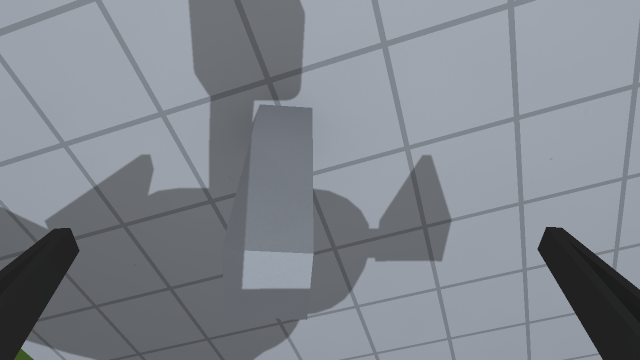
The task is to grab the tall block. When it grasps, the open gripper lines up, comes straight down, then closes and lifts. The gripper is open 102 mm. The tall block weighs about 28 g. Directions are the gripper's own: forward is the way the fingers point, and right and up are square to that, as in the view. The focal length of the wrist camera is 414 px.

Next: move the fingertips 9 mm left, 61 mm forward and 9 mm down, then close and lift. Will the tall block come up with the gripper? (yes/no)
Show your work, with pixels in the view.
Open fingertips: (139, 143) and (427, 144)
Their height above the table: 10 mm
Way in: clear.
The fingers overlap it by 66 mm from their tips.
Width at the pads: 19 mm
Once gripped, the pads press on it head-on.
Weight: about 28 g
Center of mass: (278, 189), 0 mm horizontally from the middle of where it's gripped
The pads can hold that.
Answer: yes

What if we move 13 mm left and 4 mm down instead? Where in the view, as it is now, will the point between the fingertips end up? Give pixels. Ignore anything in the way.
(254, 251)

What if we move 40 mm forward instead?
(311, 150)
